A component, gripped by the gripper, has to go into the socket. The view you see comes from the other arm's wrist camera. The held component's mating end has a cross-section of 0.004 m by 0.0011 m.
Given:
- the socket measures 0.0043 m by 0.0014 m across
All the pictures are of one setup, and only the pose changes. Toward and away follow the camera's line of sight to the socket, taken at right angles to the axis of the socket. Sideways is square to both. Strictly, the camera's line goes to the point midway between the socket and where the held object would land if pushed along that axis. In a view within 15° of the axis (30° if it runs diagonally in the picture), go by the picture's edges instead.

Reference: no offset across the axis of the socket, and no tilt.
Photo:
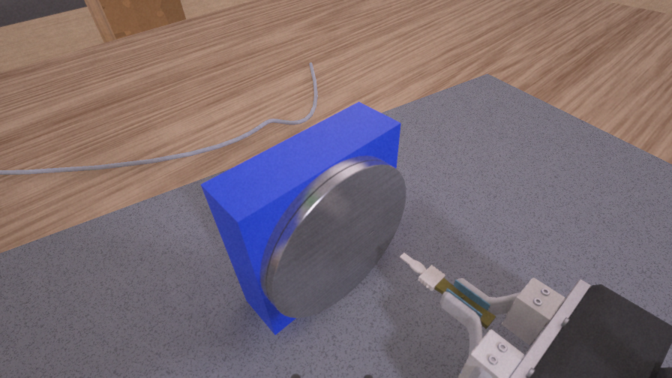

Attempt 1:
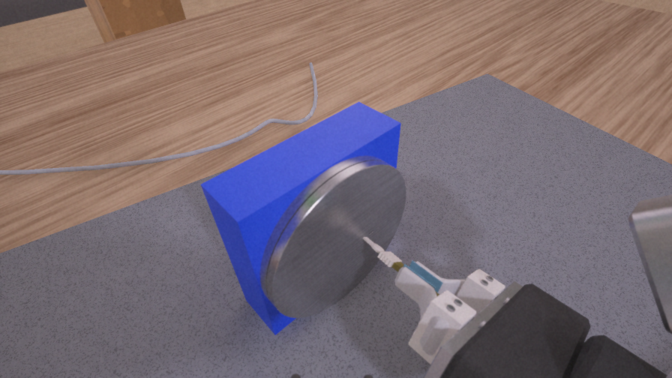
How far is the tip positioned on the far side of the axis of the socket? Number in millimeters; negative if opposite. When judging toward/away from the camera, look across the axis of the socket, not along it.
-3.4
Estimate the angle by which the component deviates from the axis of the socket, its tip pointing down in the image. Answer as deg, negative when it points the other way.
-2.0
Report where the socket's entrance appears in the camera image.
[371, 232]
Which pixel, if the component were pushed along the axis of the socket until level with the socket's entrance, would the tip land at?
[364, 237]
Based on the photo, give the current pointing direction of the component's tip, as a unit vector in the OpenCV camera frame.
[-0.64, -0.51, 0.57]
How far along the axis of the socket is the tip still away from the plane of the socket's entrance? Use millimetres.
0.2 mm

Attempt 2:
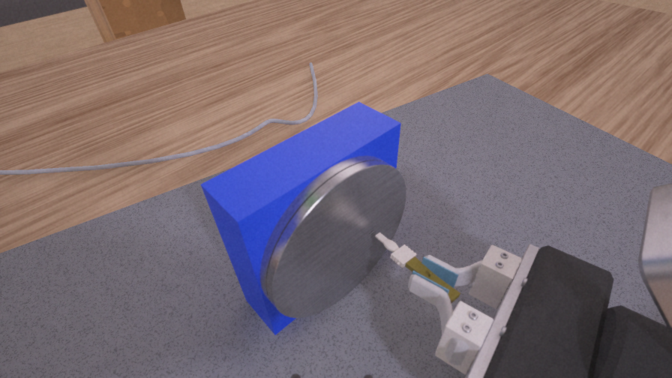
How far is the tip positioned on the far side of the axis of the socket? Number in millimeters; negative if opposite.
-1.8
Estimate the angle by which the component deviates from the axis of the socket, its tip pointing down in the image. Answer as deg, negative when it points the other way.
-2.4
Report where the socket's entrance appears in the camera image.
[371, 232]
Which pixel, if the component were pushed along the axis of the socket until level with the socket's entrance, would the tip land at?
[371, 230]
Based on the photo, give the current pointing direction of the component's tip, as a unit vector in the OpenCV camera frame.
[-0.64, -0.52, 0.57]
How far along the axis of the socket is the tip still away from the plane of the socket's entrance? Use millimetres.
5.2 mm

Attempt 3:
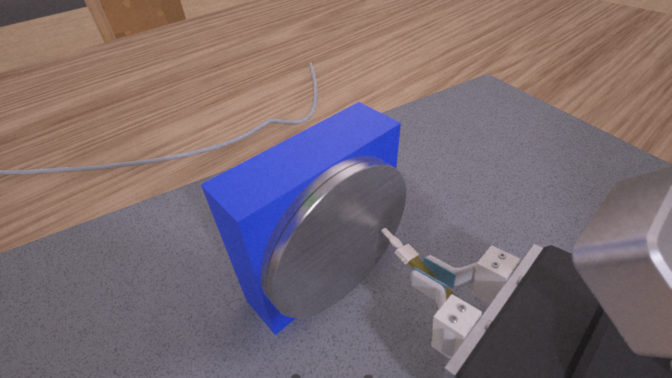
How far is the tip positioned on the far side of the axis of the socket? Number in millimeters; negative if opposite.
5.8
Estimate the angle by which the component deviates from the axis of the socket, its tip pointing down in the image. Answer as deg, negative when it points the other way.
-9.2
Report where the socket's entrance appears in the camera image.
[371, 232]
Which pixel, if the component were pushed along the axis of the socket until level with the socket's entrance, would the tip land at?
[380, 227]
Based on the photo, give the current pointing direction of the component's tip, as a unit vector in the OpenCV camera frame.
[-0.61, -0.65, 0.46]
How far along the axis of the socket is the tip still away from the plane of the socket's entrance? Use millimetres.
2.8 mm

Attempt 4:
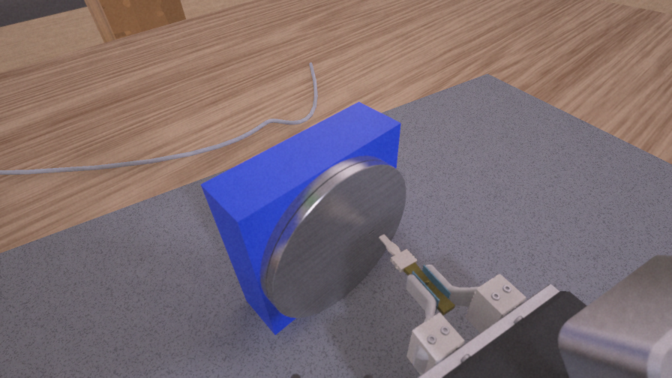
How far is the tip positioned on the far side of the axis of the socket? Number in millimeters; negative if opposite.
-2.3
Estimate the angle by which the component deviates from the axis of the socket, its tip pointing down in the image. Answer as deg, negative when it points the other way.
-9.6
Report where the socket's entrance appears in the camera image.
[371, 232]
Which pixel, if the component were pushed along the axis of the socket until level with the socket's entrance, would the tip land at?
[371, 228]
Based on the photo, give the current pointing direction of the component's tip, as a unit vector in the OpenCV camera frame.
[-0.51, -0.58, 0.63]
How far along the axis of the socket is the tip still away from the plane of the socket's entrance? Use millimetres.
8.3 mm
